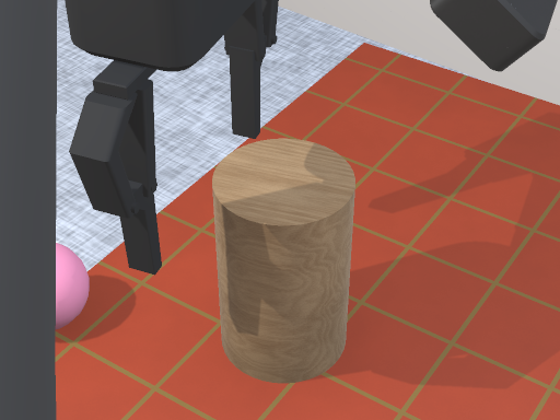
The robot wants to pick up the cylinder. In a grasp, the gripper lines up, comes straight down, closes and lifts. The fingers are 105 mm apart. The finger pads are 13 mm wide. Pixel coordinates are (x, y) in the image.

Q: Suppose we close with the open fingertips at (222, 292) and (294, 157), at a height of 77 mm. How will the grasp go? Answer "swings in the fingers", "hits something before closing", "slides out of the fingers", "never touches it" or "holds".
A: holds
